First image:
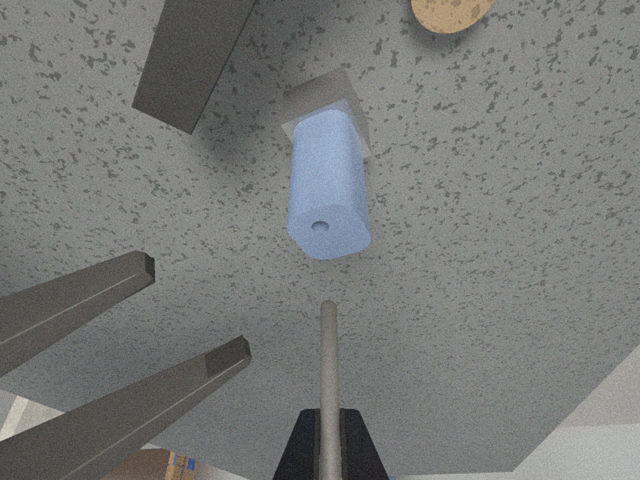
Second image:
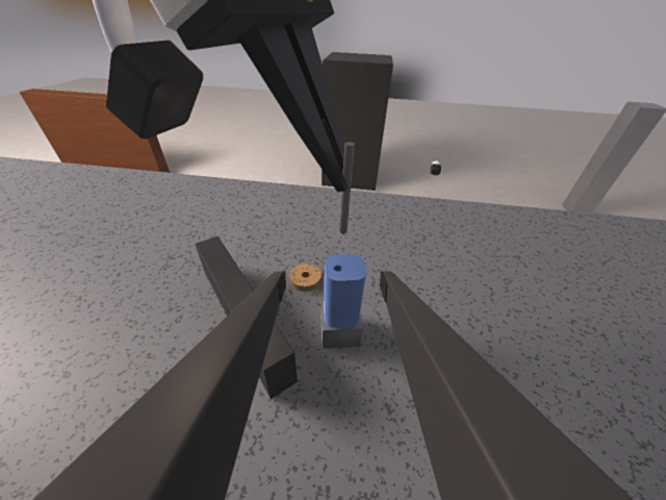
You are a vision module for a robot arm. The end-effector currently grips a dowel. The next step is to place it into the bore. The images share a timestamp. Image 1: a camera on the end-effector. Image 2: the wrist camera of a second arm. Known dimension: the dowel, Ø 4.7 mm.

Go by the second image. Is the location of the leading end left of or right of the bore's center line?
Right
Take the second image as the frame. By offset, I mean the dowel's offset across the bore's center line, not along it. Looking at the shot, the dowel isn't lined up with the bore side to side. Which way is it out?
Right
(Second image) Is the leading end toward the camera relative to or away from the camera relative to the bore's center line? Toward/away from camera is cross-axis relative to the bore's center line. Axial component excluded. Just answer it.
Away
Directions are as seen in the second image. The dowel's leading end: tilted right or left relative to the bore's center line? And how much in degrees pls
0 degrees
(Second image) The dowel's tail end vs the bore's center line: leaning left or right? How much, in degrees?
0 degrees
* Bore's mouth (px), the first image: [320, 226]
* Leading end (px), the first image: [328, 301]
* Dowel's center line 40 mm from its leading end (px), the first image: [330, 459]
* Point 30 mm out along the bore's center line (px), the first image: [320, 309]
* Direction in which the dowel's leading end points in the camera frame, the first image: [0.00, -0.79, 0.61]
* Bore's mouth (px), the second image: [337, 268]
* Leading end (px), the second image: [343, 233]
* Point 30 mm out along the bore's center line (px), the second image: [340, 231]
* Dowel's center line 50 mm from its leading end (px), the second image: [349, 150]
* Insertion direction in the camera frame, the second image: [-0.03, 0.76, 0.65]
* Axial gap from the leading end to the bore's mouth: 27 mm
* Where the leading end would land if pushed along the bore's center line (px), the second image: [340, 266]
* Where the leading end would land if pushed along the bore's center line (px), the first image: [327, 228]
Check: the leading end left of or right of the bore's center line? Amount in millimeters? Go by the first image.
Right, 2 mm
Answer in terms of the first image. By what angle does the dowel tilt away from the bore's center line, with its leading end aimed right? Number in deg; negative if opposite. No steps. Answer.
0
